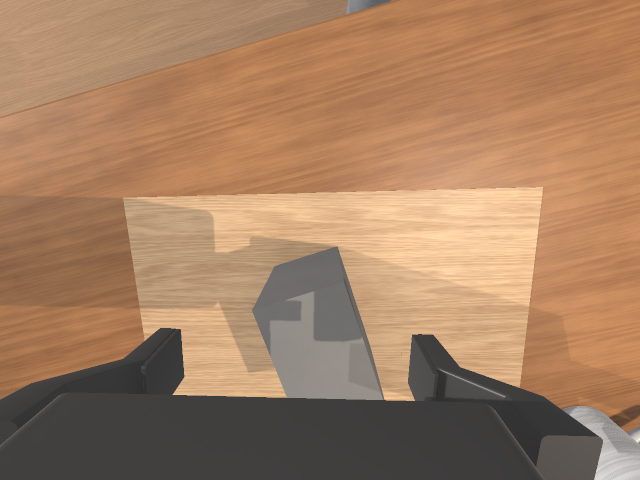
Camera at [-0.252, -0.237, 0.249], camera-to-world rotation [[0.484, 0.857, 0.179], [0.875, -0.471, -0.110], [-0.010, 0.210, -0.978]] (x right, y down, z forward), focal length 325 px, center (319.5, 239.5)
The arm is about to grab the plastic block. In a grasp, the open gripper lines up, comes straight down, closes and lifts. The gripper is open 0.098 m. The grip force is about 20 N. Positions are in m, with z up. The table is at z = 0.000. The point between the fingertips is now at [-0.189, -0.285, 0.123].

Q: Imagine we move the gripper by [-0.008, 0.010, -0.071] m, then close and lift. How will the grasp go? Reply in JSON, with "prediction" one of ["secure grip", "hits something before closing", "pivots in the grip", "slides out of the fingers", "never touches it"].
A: {"prediction": "secure grip"}

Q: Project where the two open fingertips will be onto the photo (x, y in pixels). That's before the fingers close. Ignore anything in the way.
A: [235, 274] and [389, 278]

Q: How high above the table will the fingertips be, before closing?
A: 0.052 m

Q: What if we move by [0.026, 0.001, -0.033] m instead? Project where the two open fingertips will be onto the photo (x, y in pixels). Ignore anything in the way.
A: [237, 355] and [416, 360]
